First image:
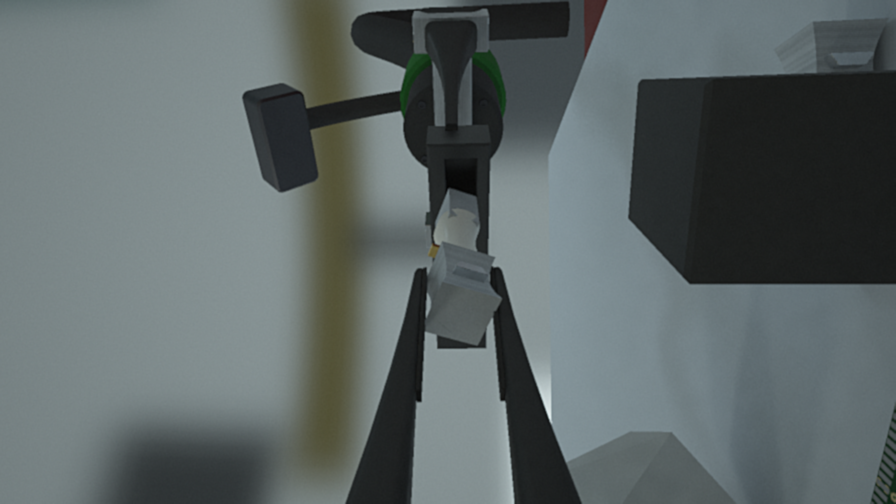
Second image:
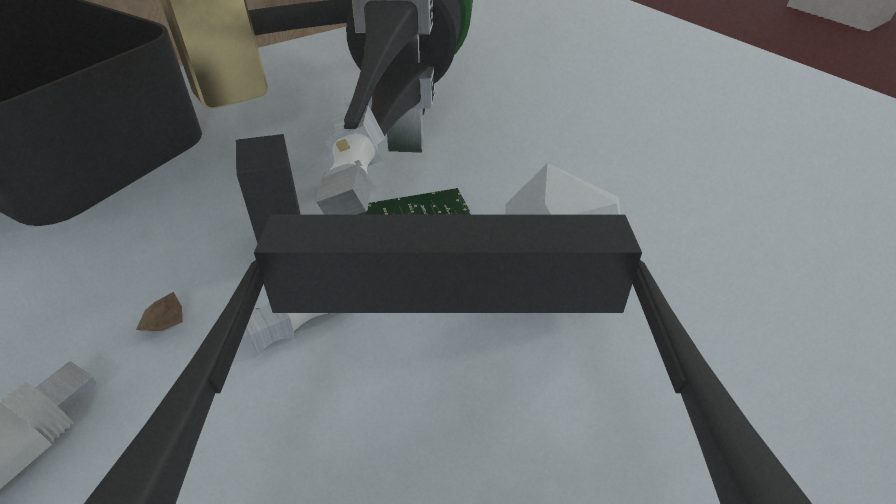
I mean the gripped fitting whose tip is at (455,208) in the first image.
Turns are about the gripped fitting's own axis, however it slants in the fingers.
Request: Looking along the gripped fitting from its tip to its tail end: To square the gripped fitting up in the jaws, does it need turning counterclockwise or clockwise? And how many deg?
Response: 21 degrees clockwise
